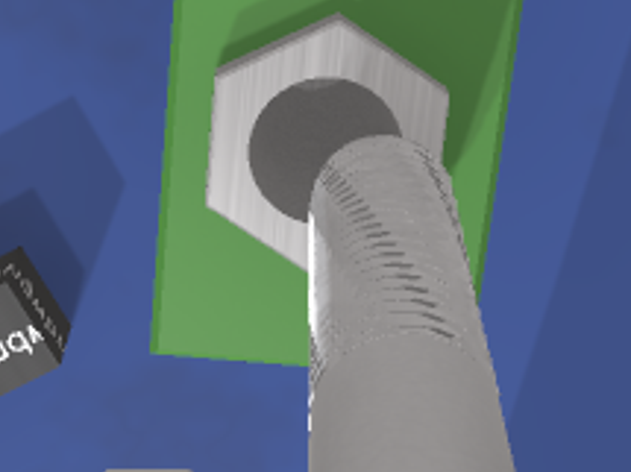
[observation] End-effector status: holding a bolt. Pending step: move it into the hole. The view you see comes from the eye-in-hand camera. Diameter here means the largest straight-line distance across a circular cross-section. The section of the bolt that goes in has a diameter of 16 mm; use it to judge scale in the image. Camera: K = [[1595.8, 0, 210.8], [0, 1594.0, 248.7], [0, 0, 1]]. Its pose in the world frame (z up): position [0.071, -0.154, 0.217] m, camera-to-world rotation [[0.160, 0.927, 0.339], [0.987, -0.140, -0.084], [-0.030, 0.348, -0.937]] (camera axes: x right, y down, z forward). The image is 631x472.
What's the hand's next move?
Tilt the bolt's back end 2 degrees right, pivoting on its tip. Move the bolt 5.2 mm left and 6.4 mm towards the camera. Then slide it straight in.
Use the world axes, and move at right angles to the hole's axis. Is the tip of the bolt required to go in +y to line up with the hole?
no
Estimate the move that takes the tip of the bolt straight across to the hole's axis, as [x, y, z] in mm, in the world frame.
[-6.2, -5.4, 0.0]
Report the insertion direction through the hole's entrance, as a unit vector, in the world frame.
[0.00, 0.00, -1.00]
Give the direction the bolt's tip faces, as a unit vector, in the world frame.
[-0.03, 0.04, -1.00]
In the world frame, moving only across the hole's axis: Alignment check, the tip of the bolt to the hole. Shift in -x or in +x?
-x
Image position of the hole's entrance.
(325, 152)
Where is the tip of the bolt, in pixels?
(381, 199)
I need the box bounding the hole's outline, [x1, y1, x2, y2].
[248, 77, 403, 225]
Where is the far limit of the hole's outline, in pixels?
(338, 223)
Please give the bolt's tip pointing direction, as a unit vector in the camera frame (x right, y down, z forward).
[0.06, -0.38, 0.92]
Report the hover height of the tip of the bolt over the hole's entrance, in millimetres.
0.5
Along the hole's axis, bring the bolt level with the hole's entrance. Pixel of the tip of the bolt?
(380, 198)
